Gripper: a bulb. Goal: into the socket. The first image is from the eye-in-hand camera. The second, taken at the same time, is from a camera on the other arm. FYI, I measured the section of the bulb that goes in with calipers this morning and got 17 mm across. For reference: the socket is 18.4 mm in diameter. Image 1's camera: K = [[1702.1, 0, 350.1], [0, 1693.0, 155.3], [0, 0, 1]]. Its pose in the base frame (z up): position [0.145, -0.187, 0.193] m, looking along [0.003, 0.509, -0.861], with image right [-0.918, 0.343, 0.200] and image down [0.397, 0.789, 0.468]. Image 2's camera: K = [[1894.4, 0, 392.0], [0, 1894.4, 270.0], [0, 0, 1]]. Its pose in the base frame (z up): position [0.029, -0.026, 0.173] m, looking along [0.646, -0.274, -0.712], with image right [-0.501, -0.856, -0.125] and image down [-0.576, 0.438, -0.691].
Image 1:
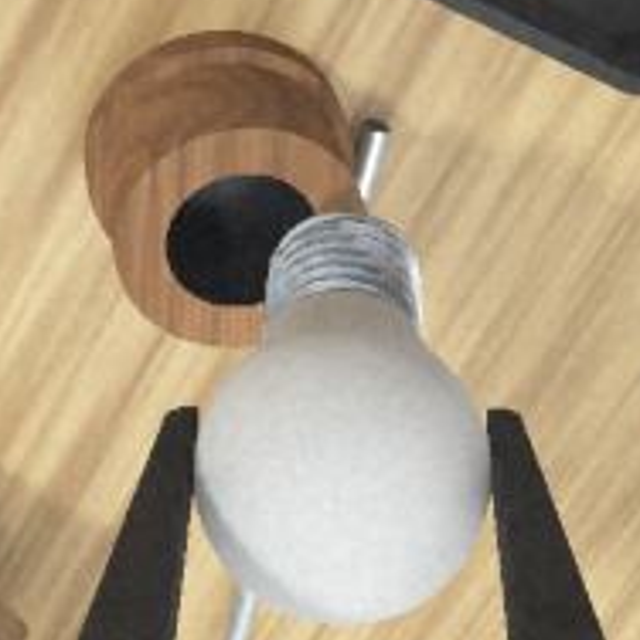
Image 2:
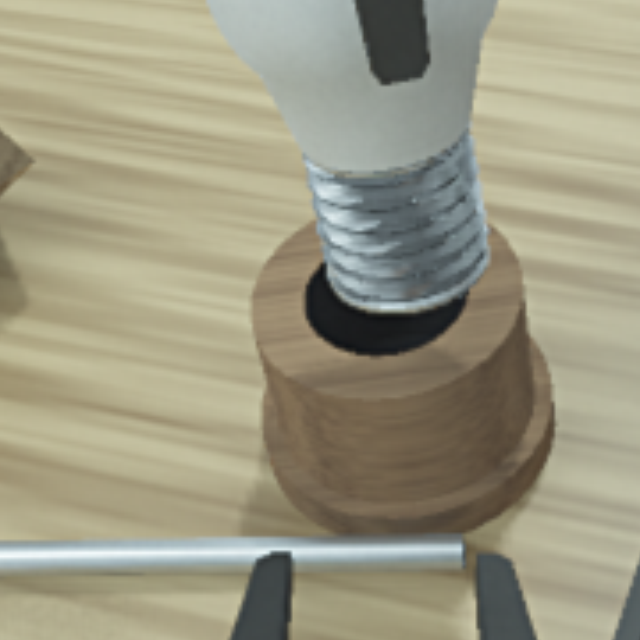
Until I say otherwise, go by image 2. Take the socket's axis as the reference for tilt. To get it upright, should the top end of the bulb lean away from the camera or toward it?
toward
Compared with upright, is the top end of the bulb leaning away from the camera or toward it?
away
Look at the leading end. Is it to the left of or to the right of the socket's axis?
Right
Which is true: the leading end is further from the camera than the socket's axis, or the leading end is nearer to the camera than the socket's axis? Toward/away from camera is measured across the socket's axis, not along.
Nearer
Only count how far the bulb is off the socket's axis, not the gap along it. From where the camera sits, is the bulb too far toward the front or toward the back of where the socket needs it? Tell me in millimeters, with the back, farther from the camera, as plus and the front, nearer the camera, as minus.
-9 mm
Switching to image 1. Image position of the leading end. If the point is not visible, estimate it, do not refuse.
(343, 271)
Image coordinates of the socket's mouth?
(243, 241)
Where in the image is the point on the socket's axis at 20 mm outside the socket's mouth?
(270, 336)
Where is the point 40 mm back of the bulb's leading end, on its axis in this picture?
(342, 506)
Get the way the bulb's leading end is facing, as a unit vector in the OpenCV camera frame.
[0.00, -0.48, 0.88]
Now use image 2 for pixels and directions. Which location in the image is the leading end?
(410, 268)
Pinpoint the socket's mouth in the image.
(385, 293)
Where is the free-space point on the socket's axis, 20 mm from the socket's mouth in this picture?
(360, 160)
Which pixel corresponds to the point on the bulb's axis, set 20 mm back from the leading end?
(378, 97)
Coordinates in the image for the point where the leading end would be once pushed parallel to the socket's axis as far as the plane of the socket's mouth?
(424, 351)
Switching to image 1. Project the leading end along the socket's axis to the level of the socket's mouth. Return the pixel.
(322, 214)
